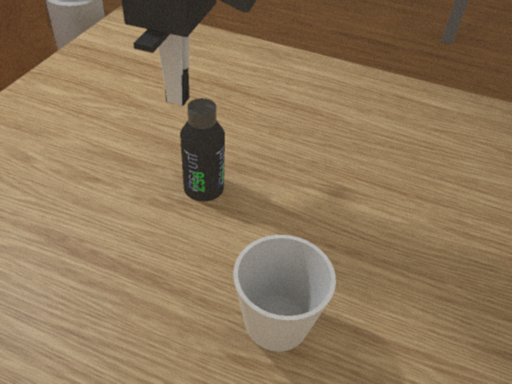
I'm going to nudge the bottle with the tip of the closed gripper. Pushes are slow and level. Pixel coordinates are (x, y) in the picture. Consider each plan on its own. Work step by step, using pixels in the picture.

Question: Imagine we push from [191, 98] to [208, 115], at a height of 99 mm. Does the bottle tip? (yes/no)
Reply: Center of mass: [203, 155]
The push is 99 mm up, and the edge of the base is 22 mm past the center of mass.
Tipping takes table friction over about 0.2, and most tables have more.
Answer: yes

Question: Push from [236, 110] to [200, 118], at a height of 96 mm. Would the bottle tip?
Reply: Center of mass: [203, 155]
The push is 96 mm up, and the edge of the base is 22 mm past the center of mass.
Tipping takes table friction over about 0.2, and most tables have more.
Answer: Yes.
